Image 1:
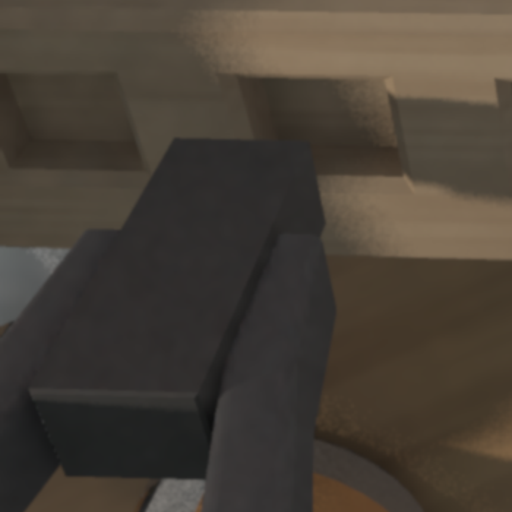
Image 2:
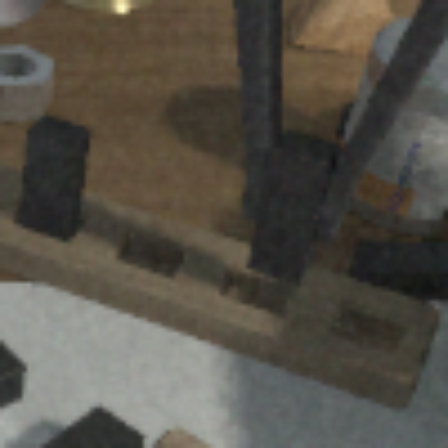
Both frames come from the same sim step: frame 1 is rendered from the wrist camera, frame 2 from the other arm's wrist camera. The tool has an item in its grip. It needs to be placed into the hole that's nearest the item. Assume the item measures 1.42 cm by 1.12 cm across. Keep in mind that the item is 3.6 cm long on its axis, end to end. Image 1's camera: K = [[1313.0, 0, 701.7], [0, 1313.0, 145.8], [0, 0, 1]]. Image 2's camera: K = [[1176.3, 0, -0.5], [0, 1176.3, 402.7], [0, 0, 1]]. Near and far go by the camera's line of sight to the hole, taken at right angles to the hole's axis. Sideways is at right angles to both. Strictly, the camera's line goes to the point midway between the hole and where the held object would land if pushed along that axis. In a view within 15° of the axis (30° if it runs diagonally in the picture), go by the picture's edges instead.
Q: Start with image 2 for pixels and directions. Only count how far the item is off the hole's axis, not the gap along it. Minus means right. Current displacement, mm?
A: -3.8 mm
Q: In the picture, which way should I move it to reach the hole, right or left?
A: left
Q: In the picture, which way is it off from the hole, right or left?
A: right
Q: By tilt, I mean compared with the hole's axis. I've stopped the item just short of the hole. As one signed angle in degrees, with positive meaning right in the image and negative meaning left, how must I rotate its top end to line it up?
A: 2°
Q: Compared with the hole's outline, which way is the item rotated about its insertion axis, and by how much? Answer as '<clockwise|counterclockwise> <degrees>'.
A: clockwise 2
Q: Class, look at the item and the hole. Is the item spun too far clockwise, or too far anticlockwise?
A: clockwise
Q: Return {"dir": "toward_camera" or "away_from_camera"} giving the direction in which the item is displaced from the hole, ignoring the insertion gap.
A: {"dir": "toward_camera"}
